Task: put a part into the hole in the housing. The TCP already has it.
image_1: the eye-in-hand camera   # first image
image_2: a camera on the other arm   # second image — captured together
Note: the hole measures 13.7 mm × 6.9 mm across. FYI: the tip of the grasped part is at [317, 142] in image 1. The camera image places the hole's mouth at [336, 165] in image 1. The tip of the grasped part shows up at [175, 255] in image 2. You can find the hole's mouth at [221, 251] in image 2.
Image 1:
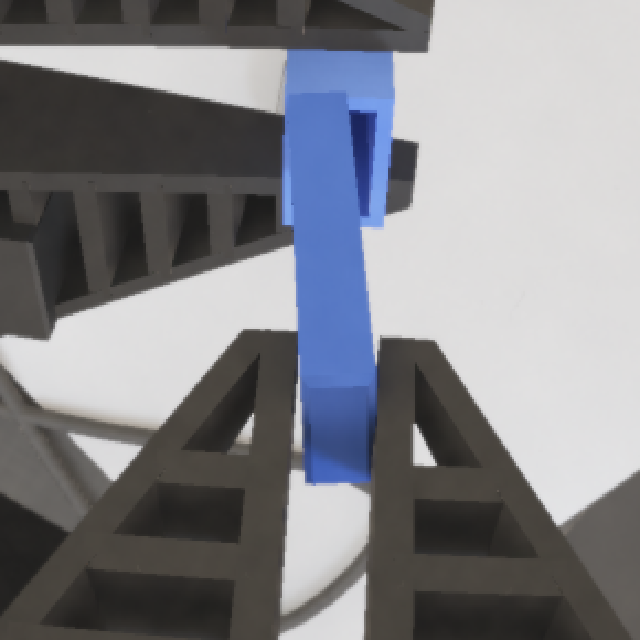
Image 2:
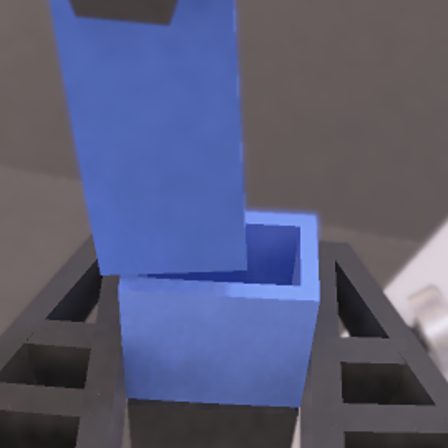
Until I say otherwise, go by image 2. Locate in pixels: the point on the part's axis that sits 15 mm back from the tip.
[158, 111]
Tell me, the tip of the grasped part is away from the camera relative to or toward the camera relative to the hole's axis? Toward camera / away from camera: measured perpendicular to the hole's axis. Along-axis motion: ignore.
toward
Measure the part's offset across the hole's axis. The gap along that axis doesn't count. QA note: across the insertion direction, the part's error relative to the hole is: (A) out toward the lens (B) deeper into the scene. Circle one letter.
A
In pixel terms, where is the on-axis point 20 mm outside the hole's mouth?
[231, 64]
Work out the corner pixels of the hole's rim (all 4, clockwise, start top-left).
[146, 217], [299, 226], [301, 286], [138, 277]
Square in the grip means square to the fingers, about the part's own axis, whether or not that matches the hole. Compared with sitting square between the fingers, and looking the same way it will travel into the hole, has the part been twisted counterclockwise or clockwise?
counterclockwise
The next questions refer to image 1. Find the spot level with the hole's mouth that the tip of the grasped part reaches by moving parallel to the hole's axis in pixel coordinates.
[318, 134]
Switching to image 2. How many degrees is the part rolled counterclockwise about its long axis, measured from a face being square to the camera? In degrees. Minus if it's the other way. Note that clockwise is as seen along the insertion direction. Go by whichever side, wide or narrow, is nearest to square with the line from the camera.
-7
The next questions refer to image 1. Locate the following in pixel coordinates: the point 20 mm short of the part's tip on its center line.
[328, 292]
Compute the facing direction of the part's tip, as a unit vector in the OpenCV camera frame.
[-0.07, -0.67, 0.74]
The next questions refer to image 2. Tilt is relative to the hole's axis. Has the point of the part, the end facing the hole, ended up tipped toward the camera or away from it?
Toward the camera
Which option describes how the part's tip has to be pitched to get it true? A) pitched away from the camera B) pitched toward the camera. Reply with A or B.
A
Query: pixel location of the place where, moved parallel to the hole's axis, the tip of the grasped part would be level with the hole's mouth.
[175, 264]
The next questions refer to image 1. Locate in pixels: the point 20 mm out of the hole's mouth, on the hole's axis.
[334, 328]
